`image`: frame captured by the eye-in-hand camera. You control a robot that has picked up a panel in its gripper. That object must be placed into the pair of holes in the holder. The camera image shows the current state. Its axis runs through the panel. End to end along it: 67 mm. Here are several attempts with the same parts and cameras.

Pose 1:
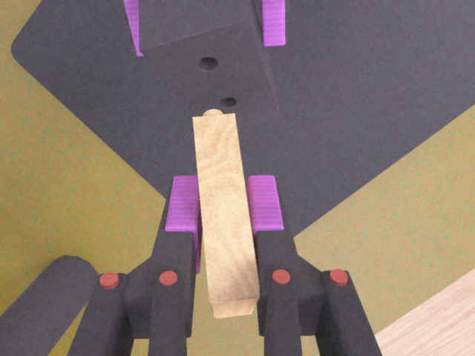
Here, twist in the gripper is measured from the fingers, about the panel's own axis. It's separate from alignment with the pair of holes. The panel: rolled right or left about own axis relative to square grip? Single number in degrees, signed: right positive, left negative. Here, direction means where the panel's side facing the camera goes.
0

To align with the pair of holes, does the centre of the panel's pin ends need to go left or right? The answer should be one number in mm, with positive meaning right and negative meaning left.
4.0

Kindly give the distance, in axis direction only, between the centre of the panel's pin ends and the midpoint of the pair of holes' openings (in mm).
22.1

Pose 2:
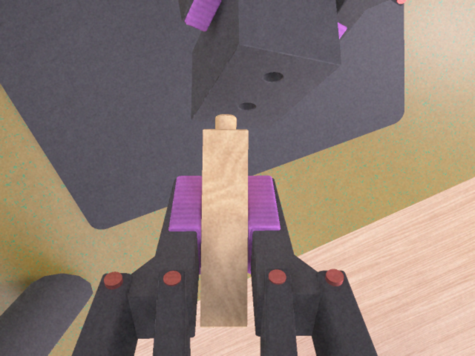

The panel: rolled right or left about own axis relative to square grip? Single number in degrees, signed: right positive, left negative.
0

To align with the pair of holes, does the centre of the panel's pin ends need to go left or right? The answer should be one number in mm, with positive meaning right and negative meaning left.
13.5

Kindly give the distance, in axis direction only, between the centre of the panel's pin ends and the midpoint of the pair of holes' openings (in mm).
20.9

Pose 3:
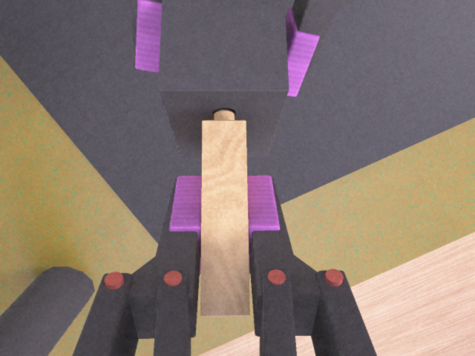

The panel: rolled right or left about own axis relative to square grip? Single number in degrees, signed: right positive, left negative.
0

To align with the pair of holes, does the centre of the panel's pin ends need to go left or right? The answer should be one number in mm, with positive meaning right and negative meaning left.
0.0

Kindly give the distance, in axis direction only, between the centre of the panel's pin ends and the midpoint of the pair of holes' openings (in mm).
0.1

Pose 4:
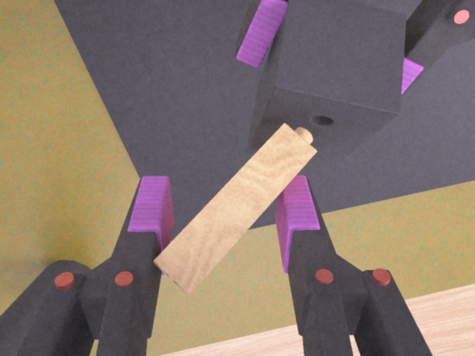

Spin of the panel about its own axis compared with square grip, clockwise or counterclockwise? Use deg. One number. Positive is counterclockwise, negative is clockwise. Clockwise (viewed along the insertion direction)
-7

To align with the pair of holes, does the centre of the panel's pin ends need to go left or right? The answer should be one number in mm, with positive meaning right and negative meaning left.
4.8

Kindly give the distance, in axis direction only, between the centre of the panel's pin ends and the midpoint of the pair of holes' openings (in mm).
5.1

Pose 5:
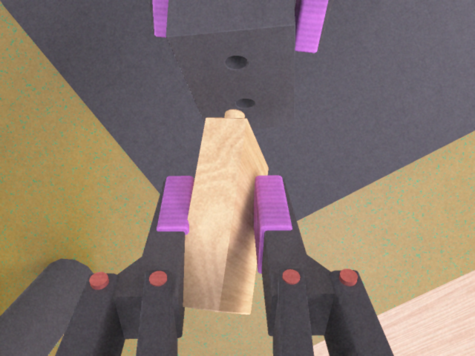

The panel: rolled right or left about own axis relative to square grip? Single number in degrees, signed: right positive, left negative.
-15

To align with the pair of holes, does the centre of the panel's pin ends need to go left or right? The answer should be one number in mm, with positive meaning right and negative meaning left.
-0.7

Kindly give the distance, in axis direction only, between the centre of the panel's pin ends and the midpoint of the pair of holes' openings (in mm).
15.1

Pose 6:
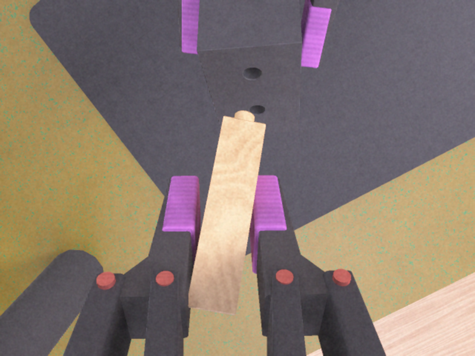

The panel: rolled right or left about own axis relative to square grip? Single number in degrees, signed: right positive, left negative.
4

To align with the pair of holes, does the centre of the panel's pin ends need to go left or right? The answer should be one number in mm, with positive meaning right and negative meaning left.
6.0

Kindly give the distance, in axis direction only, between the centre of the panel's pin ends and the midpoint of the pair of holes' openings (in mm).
28.9

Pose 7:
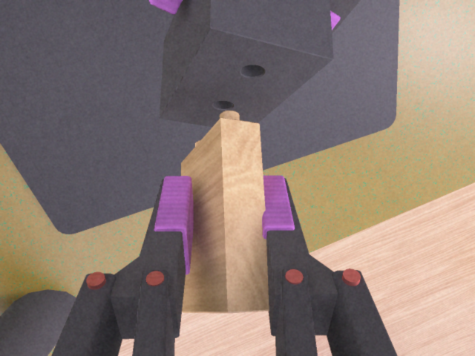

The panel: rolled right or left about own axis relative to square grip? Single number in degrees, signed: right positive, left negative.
22

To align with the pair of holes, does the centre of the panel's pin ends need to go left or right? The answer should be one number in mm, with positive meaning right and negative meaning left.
7.7

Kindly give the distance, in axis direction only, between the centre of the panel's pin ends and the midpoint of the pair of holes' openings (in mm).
9.9

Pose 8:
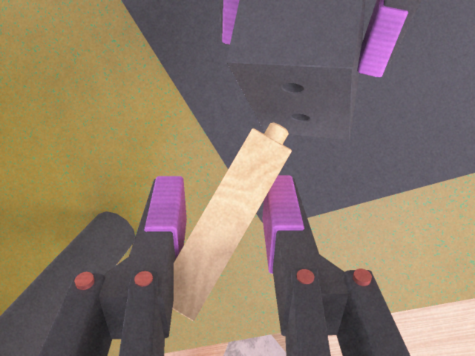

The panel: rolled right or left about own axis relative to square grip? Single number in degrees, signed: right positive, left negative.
-3

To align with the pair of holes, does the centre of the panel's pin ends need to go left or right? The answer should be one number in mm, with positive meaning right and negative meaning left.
5.6

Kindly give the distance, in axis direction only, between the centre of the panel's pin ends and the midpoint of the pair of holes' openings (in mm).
15.3
